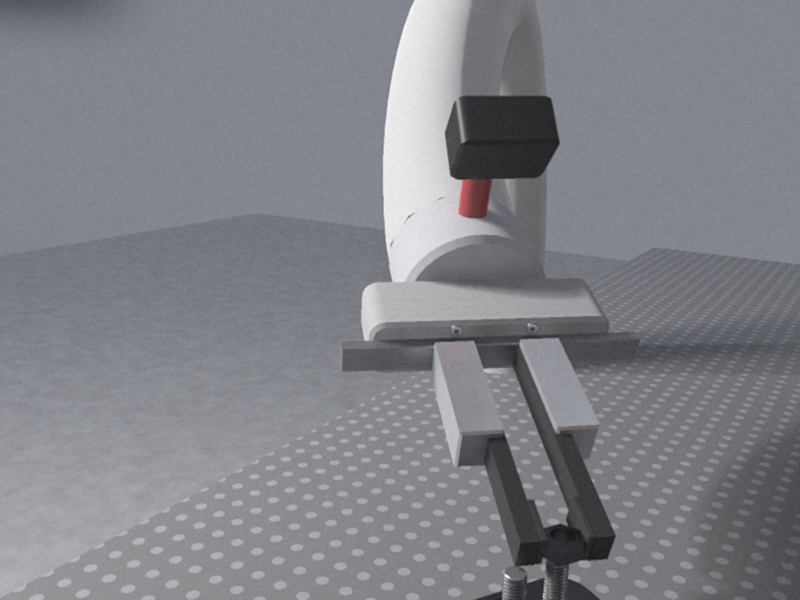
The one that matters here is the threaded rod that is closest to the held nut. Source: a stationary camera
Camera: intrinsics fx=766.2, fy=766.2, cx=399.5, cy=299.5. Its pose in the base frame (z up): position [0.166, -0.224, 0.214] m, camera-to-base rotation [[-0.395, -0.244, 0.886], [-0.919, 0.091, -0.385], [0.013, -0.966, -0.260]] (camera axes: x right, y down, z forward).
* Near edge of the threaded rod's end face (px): (557, 566)

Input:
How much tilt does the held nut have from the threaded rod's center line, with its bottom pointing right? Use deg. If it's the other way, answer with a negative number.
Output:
0
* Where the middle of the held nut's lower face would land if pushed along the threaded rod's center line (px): (560, 564)

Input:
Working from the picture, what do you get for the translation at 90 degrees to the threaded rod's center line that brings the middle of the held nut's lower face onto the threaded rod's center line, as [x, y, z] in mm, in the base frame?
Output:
[2.8, -0.7, 0.0]

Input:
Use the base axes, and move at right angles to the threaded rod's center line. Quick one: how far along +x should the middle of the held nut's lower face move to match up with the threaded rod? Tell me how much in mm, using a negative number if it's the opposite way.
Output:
+2.8

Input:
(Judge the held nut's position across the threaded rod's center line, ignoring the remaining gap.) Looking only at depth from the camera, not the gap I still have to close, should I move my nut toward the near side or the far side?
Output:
Toward the far side.

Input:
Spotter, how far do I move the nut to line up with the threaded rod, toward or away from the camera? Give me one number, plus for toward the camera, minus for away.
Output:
-2.7 mm

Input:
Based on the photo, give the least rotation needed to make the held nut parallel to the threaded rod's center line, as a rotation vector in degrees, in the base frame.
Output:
[0, 0, 0]
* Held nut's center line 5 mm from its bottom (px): (562, 540)
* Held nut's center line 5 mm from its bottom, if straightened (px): (562, 540)
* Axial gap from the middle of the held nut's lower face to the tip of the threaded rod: 4.3 mm
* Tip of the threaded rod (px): (557, 559)
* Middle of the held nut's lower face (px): (561, 553)
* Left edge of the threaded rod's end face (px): (546, 557)
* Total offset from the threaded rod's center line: 2.9 mm
